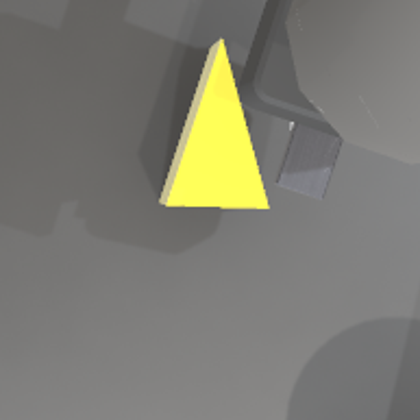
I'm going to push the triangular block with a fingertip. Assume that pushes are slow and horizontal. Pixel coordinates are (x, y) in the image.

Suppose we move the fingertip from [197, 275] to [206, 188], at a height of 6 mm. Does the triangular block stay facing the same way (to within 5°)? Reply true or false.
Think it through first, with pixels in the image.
In the image, it goes mostly up.
The center of mass is at [213, 151].
The push's line passes through the center of mass.
Pushing up, through the center of mass, slides it with almost no turn.
Answer: true
